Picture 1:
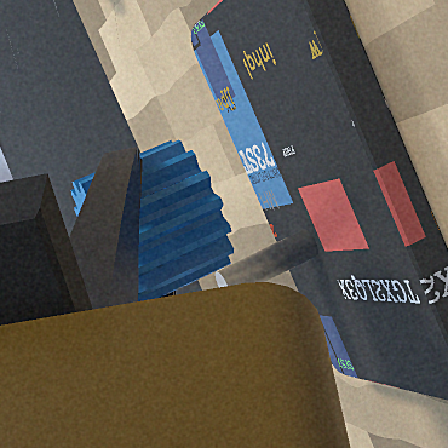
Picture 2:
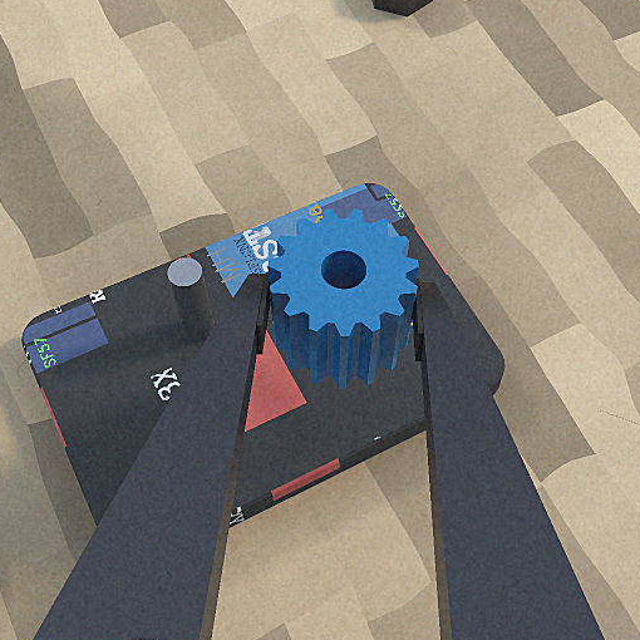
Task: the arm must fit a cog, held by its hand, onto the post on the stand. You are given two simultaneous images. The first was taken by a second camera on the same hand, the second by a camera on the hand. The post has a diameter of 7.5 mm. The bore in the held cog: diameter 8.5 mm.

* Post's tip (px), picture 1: (222, 285)
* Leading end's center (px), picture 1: (198, 203)
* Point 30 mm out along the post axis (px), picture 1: (112, 339)
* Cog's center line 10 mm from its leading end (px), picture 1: (155, 222)
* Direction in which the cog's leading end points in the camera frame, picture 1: [0.87, -0.41, 0.27]
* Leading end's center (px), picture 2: (341, 327)
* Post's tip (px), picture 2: (184, 271)
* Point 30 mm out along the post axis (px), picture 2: (162, 186)
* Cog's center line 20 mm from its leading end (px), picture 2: (343, 275)
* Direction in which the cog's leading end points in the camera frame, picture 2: [-0.06, 0.49, 0.87]
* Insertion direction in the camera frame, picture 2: [-0.04, 0.50, 0.87]
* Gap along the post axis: 7 mm
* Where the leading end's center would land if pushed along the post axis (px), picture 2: (341, 343)
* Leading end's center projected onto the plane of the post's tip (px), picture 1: (227, 190)
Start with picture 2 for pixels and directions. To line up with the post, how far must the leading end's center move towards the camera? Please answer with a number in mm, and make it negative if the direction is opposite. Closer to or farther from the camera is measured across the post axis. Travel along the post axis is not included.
-23
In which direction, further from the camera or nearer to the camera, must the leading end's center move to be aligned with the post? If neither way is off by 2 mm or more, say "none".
Further
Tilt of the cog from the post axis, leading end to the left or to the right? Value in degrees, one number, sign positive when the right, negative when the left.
-1
